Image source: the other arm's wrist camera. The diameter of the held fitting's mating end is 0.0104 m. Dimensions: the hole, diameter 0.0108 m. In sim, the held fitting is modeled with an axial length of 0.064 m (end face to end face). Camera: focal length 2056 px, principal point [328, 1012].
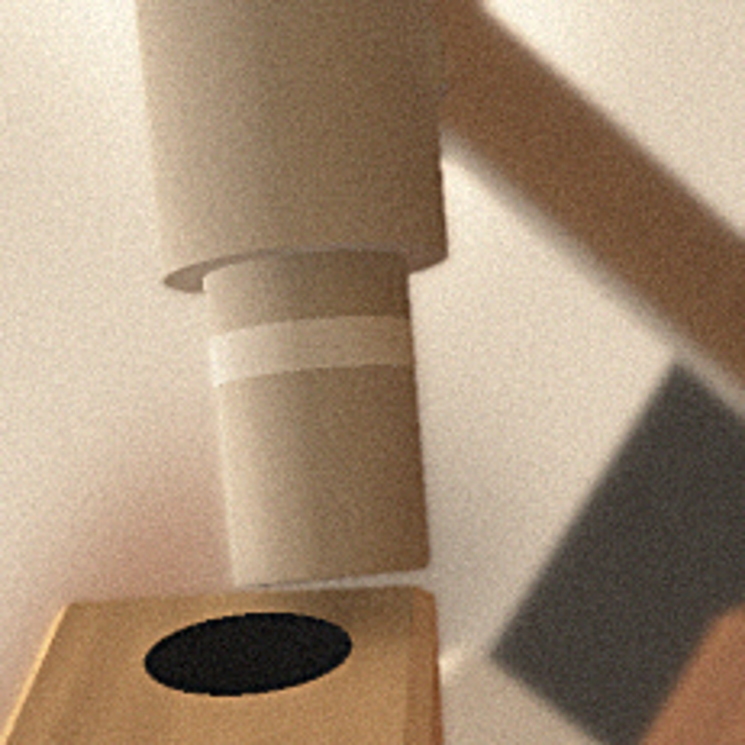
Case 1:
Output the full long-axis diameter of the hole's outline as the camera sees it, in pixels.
210
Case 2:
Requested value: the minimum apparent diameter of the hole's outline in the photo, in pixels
82
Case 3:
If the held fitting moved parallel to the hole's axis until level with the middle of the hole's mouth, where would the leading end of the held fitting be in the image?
[336, 625]
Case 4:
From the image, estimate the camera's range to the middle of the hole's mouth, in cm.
10.7 cm
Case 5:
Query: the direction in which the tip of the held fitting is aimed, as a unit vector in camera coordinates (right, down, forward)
[0.09, 0.98, 0.19]
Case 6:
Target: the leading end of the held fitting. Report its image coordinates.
[332, 579]
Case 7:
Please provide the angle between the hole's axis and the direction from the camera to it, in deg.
68
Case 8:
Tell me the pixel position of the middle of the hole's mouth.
[247, 652]
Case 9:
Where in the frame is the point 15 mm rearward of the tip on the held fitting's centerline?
[306, 274]
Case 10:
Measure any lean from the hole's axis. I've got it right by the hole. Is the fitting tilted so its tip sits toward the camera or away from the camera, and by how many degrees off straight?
Tip toward the camera, 22°
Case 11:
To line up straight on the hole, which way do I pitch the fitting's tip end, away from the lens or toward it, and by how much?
Away from the lens, 22°
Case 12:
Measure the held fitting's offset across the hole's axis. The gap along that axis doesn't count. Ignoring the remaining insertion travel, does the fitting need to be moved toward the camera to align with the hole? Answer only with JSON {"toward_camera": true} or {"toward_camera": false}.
{"toward_camera": true}
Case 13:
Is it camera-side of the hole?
No.
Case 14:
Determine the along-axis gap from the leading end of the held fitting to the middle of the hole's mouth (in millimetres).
2.5
